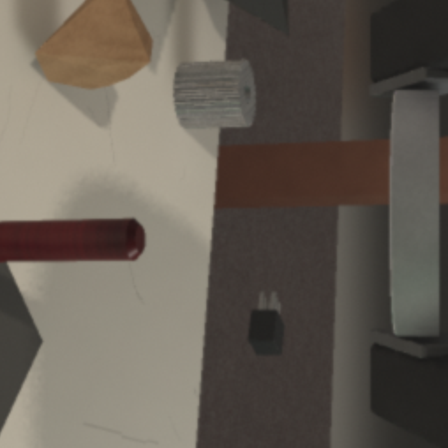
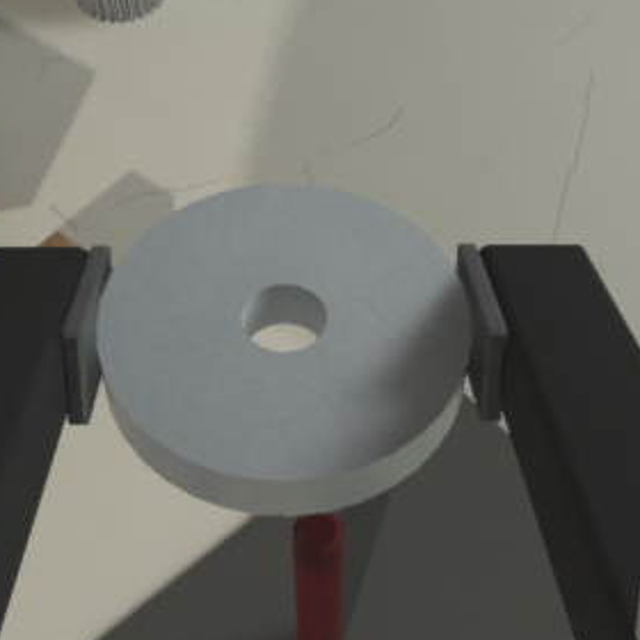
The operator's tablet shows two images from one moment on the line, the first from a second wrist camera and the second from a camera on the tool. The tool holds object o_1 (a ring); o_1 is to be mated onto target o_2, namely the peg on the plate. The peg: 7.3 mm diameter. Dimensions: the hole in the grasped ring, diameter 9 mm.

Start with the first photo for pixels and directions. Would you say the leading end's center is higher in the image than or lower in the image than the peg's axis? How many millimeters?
higher, 3.5 mm

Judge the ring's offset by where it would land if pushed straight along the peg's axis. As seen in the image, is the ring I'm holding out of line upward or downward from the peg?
upward

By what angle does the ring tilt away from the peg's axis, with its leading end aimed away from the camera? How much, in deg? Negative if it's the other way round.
-4

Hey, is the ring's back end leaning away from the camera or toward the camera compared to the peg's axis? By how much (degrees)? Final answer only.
away, 4°

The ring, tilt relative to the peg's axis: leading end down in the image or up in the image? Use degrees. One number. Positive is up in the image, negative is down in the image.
1
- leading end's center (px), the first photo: (395, 212)
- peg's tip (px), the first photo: (140, 239)
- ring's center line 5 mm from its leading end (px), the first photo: (426, 212)
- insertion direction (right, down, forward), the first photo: [-0.98, 0.02, 0.21]
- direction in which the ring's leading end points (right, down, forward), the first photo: [-0.99, 0.00, 0.14]
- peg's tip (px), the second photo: (318, 529)
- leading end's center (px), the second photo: (284, 356)
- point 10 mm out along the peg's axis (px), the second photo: (318, 496)
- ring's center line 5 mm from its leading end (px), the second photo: (284, 328)
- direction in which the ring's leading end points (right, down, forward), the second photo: [0.00, 0.67, 0.74]
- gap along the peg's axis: 43.6 mm
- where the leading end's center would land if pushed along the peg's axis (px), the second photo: (292, 527)
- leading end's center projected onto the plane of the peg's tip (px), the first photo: (140, 218)
